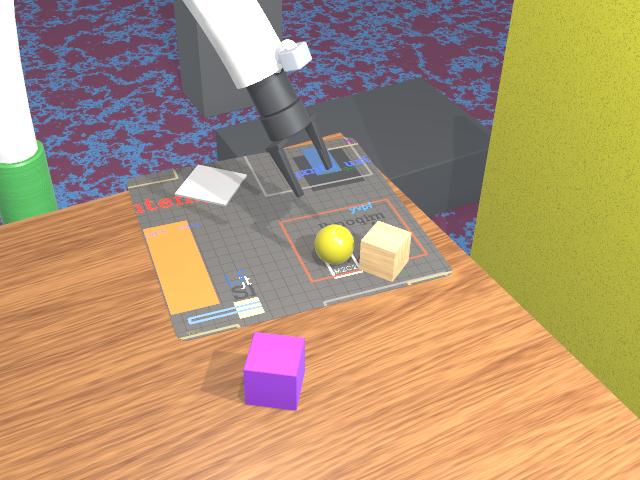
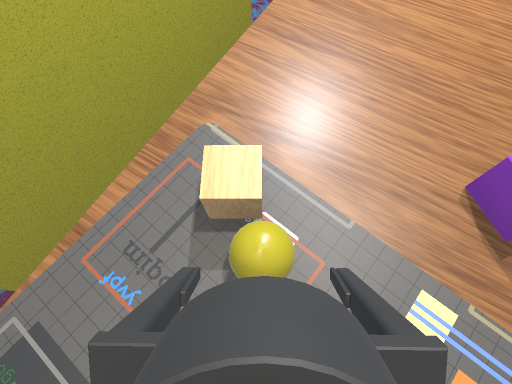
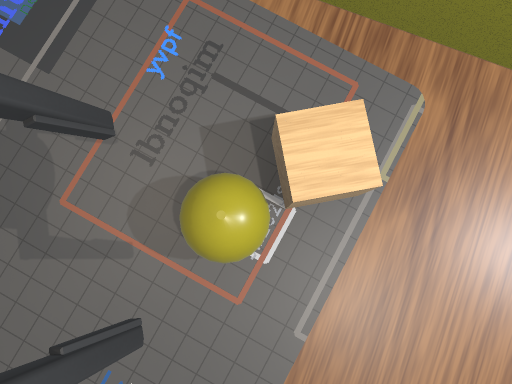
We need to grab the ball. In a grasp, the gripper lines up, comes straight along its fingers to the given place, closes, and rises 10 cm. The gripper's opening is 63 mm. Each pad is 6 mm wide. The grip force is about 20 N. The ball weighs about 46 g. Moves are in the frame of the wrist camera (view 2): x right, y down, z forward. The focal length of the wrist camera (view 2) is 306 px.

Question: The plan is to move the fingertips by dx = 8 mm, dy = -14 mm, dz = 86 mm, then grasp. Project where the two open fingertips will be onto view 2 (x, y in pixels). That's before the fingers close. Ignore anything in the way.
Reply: [230, 224] and [312, 224]

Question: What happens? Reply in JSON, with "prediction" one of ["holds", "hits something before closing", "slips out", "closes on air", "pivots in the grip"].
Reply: {"prediction": "slips out"}

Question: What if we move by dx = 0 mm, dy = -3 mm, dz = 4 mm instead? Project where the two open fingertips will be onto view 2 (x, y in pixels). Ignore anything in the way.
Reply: [201, 265] and [328, 265]

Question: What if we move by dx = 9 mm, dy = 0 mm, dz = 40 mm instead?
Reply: [227, 255] and [329, 256]

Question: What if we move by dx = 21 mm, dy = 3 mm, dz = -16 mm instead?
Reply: [240, 288] and [386, 290]

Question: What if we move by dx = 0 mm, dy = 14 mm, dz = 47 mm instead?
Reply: [213, 274] and [312, 275]

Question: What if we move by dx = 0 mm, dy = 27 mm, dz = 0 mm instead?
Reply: [200, 327] and [329, 329]

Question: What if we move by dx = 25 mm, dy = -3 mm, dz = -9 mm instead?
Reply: [250, 272] and [389, 273]

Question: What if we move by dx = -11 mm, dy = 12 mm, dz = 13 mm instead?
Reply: [184, 287] and [302, 288]

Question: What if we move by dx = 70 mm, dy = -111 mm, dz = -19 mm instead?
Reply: [355, 25] and [505, 23]
